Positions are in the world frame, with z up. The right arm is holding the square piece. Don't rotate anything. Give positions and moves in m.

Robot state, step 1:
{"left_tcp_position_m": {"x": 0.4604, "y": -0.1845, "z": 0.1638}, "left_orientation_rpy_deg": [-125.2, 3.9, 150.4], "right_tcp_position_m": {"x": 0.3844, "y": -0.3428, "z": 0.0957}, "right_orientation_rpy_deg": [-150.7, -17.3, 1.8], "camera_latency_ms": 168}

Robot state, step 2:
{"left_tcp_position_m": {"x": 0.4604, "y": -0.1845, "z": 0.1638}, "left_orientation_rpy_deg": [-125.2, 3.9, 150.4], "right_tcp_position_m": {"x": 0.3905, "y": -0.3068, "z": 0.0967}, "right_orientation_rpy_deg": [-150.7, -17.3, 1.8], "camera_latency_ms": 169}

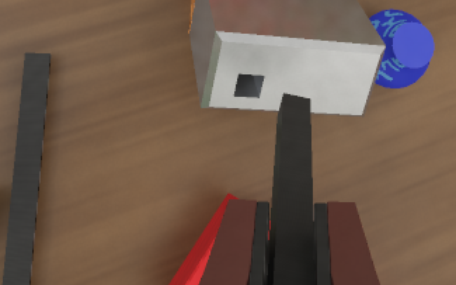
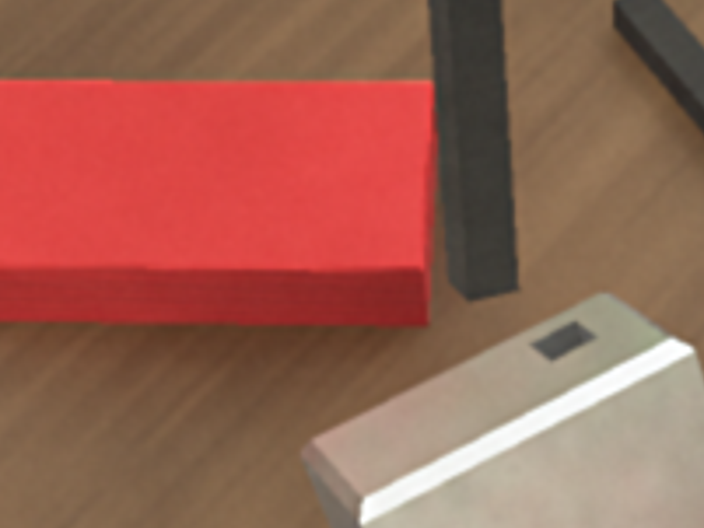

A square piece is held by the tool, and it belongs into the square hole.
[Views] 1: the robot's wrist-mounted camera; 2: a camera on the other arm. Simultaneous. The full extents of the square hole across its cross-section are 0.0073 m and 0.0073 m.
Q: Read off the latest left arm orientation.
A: [-125.2, 3.9, 150.4]

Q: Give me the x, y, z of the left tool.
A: {"x": 0.4604, "y": -0.1845, "z": 0.1638}
